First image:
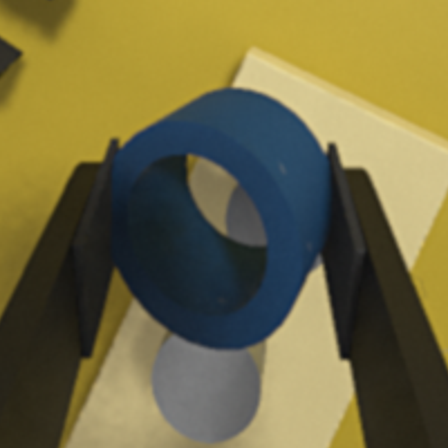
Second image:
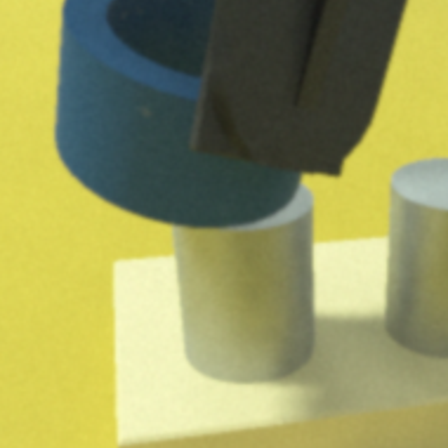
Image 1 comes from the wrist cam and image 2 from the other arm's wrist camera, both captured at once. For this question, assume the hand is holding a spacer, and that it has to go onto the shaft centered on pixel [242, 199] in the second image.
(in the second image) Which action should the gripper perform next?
Tilt the spacer's back end 13.0° to the left and 13.0° away from the viewer, pivoting on its leading end. Shift the spacer 9.4 mm to the right and 12.9 mm away from the viewer. Then slide it straight on.
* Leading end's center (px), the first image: (244, 179)
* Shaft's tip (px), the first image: (280, 222)
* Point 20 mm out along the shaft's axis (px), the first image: (275, 271)
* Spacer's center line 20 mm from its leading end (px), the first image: (194, 232)
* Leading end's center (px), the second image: (182, 152)
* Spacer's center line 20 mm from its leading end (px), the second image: (203, 34)
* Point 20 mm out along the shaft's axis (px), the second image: (236, 88)
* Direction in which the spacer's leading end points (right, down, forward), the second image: [-0.28, 0.70, 0.66]
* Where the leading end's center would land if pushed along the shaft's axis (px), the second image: (189, 233)
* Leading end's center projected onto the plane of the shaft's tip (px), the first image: (251, 156)
